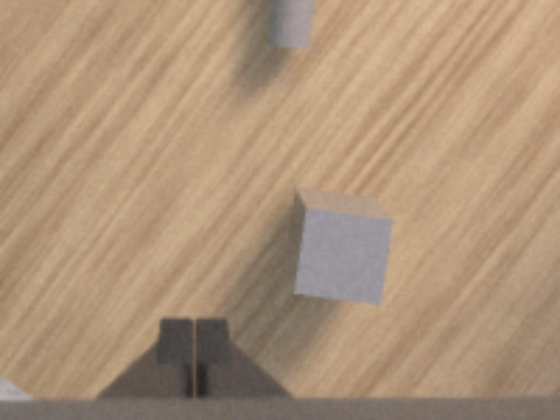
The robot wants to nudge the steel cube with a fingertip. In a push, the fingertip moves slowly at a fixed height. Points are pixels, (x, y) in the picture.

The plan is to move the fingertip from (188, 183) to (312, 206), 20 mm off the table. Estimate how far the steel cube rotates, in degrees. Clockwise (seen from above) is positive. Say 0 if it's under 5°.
22
